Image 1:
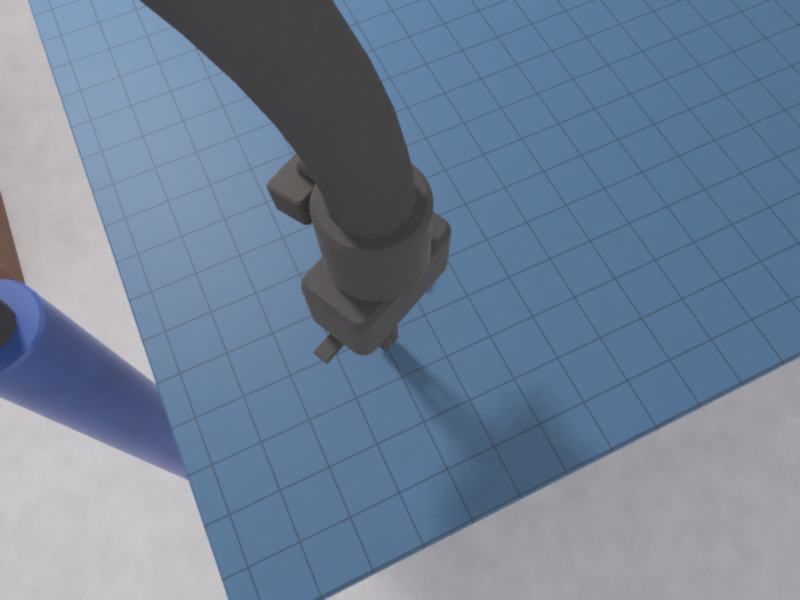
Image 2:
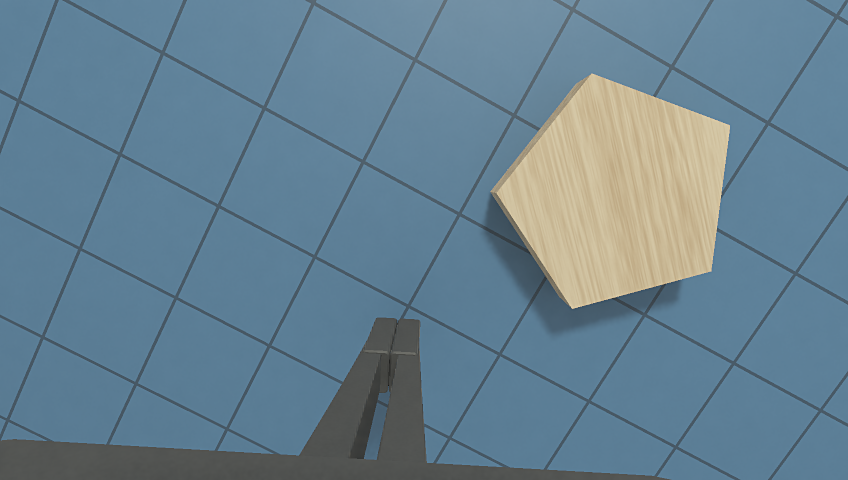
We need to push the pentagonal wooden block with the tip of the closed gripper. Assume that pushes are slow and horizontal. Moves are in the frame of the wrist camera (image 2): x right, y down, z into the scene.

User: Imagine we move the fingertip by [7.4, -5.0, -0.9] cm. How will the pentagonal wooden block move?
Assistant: It slides along with almost no turn.
